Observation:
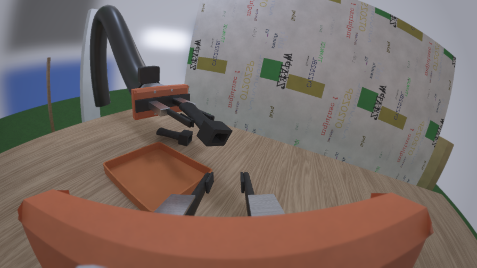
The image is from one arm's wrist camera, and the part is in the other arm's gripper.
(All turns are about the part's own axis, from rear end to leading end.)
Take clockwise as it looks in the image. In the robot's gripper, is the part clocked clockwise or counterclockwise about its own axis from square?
clockwise

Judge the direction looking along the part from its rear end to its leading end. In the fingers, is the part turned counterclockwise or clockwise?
counterclockwise

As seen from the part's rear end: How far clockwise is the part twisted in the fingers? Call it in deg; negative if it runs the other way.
-17
